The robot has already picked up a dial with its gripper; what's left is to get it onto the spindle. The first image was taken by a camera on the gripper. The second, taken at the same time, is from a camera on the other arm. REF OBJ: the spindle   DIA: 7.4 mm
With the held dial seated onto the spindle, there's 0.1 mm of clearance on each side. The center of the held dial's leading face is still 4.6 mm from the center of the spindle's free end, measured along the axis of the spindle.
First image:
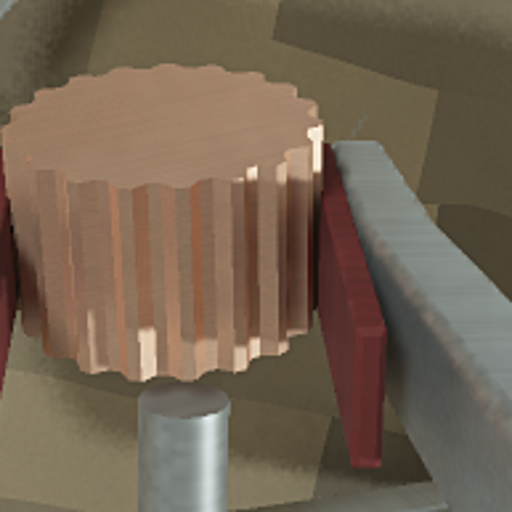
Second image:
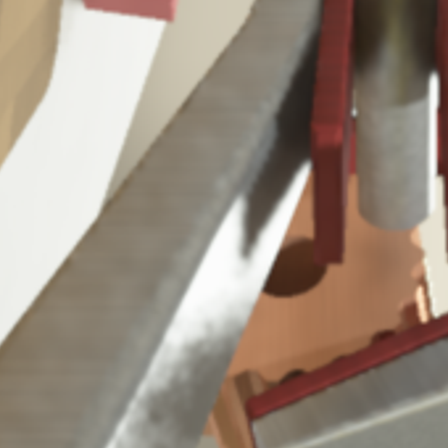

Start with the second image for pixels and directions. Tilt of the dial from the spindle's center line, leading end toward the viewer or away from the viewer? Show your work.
Leading end at [289, 266]
10 mm back along its center line: [305, 329]
If it were straight, that would be at [293, 338]
The difference has a component of 7.8 px away from the viewer
At about 7.36 px/mm, that's 7.8 / 7.36 = 1.1 mm
Its rear end leans asin(1.1 / 10) = 6° that way, so its leading end points toward the viewer
Answer: Toward
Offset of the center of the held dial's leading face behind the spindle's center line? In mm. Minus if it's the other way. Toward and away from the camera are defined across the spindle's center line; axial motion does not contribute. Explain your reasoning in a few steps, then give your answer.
The second image: leading end at [289, 266], spindle at [395, 204]
The first image: leading end at [168, 300], spindle at [183, 399]
Let g be the gap along the axis, d the offset away from the second image's camera, and s the offset to the right in the second image
s ≈ -10.4 mm
In the second image it looks 5.9 mm out along the axis: 0.74 g - 0.67 d - 0.03 s = 5.9
In the first image it looks -1.4 mm across the axis (right is positive): -0.91 d + 0.42 s = -1.4
Solving: g = 4.6 mm, d = -3.3 mm
Answer: -3.3
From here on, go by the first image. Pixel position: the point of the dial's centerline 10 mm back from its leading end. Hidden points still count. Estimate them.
[164, 197]
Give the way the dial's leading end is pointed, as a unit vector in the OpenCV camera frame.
[0.04, 0.89, 0.46]
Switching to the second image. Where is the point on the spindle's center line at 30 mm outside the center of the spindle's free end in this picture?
[395, 412]
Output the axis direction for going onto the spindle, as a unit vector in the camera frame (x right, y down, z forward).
[0.00, -0.81, -0.58]
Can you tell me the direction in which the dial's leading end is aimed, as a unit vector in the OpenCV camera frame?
[-0.12, -0.74, -0.66]
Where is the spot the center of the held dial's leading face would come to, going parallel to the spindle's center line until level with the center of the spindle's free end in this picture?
[287, 230]
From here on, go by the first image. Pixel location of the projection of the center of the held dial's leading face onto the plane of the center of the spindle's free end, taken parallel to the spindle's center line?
[168, 349]
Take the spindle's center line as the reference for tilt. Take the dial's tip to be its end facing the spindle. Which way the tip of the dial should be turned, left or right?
It should be turned to the left.
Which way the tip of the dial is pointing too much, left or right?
It points too much to the right.
